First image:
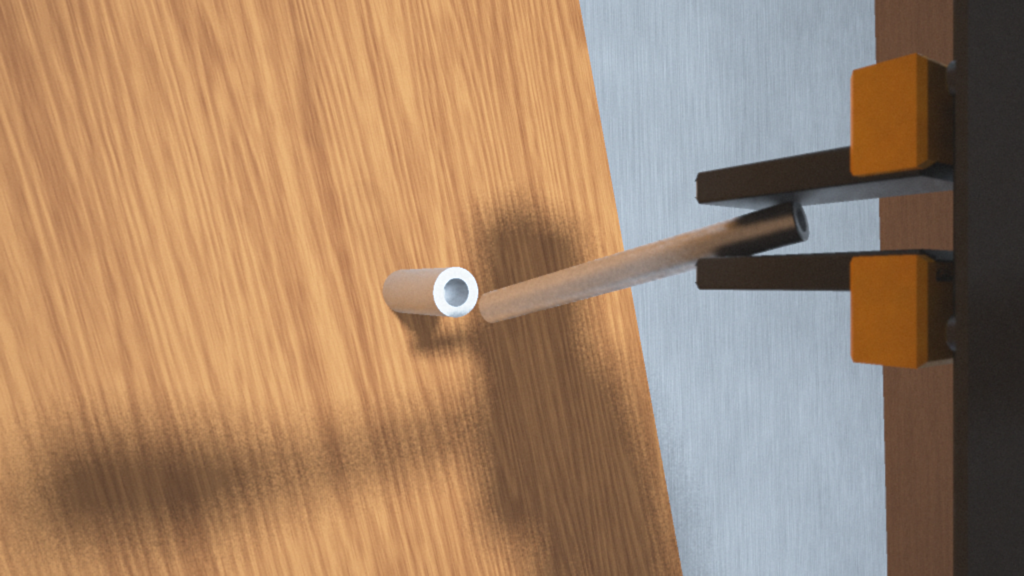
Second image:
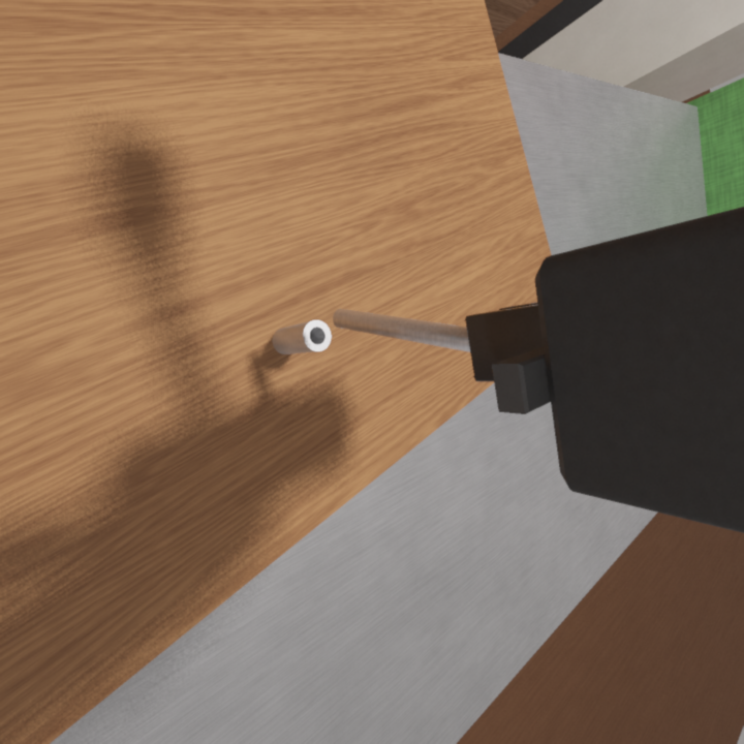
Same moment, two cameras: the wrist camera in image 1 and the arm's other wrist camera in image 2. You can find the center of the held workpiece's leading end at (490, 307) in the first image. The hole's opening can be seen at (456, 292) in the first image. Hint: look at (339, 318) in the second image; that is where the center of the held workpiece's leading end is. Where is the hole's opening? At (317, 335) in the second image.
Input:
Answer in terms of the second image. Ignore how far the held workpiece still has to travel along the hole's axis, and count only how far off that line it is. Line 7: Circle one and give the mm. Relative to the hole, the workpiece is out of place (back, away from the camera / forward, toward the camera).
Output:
Forward, toward the camera, 3.9 mm
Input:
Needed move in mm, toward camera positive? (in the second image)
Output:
-3.9 mm
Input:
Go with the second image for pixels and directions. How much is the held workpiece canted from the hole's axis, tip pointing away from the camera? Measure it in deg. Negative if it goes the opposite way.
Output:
-14
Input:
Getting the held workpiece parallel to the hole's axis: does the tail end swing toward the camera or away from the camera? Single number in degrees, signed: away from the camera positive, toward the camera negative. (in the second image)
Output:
-14
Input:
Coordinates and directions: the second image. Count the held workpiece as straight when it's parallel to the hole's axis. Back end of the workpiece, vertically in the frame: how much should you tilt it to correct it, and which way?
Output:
15°, up
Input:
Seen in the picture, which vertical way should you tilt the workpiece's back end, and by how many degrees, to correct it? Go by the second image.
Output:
Up, 15°
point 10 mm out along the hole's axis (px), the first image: (472, 292)
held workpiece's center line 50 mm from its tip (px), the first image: (648, 263)
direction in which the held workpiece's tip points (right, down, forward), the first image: [-0.75, 0.23, 0.62]
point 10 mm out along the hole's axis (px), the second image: (327, 334)
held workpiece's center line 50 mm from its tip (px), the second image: (438, 334)
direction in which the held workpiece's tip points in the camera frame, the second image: [-0.76, -0.20, 0.61]
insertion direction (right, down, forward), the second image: [-0.57, 0.00, 0.82]
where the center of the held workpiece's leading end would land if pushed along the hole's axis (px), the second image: (308, 325)
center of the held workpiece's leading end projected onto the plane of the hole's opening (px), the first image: (438, 304)
